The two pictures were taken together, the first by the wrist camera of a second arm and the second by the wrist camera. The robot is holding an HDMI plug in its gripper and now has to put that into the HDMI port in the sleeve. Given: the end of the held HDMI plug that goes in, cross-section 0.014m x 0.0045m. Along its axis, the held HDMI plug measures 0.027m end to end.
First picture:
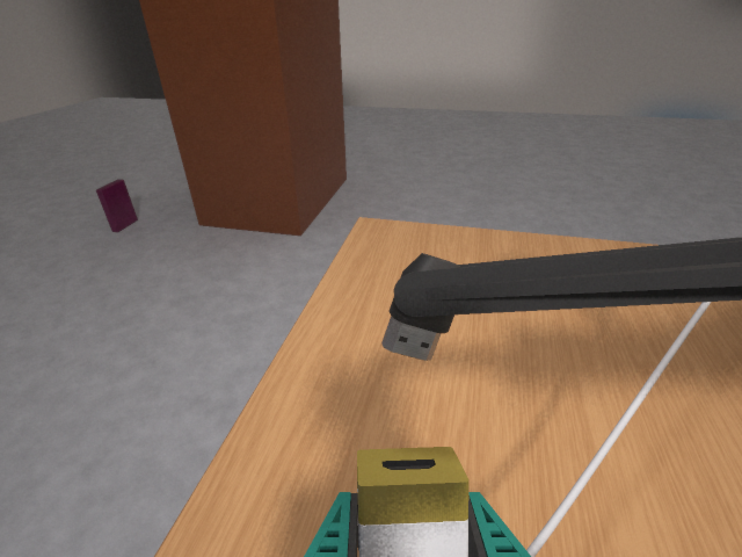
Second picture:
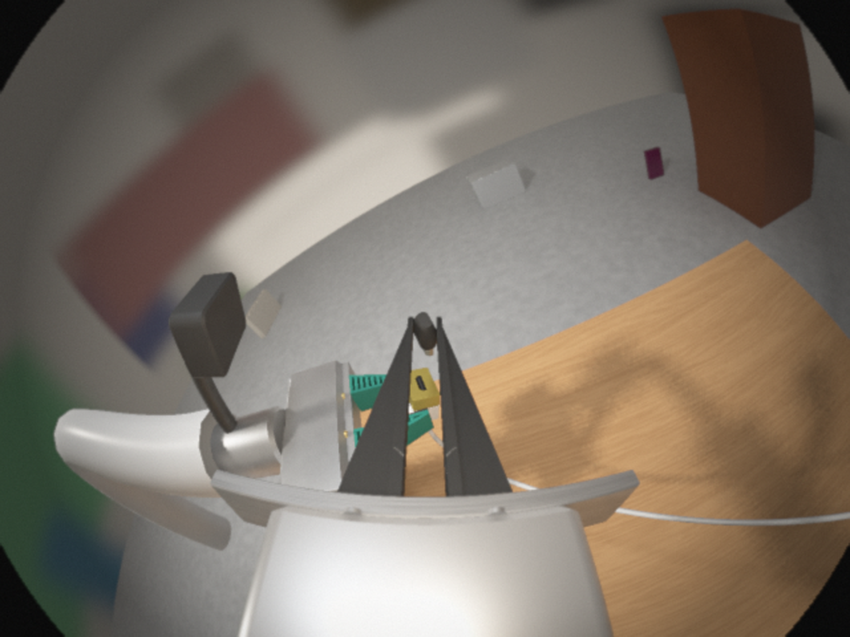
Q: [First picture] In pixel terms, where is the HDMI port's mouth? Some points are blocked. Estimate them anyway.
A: (409,464)
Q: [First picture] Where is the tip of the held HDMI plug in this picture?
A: (406,353)
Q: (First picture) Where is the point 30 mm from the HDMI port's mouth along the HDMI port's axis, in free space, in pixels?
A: (408,353)
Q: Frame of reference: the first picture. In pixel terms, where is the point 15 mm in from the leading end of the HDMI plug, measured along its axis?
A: (425,302)
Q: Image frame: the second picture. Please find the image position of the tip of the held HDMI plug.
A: (425,347)
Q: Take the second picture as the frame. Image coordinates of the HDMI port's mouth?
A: (420,383)
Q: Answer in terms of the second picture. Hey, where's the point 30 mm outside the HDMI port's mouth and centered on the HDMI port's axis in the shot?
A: (419,346)
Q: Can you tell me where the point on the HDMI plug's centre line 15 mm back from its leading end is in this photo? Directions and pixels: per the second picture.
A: (425,332)
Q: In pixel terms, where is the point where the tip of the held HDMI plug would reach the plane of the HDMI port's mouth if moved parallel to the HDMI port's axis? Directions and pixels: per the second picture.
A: (425,382)
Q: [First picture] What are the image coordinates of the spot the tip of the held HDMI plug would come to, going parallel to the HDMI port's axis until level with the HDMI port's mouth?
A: (407,457)
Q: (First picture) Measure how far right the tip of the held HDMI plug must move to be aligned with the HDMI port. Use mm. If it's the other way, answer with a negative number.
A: 0
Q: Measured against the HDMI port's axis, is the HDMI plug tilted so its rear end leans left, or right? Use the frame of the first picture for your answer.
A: Right
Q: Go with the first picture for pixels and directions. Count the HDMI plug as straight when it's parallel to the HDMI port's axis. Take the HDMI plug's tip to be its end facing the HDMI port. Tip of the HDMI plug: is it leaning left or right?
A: Left.
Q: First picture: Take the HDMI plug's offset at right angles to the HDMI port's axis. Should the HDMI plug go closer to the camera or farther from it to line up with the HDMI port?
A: Closer
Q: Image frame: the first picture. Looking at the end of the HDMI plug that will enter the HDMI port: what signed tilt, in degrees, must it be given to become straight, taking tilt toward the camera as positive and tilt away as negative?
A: 4.0°
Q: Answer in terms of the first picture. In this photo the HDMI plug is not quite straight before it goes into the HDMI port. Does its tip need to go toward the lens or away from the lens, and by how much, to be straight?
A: Toward the lens, 4.0°
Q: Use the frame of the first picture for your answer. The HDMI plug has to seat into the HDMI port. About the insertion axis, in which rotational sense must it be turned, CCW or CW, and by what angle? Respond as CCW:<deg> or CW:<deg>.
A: CW:5.8
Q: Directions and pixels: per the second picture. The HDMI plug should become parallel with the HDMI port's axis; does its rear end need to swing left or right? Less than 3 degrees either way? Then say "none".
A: none
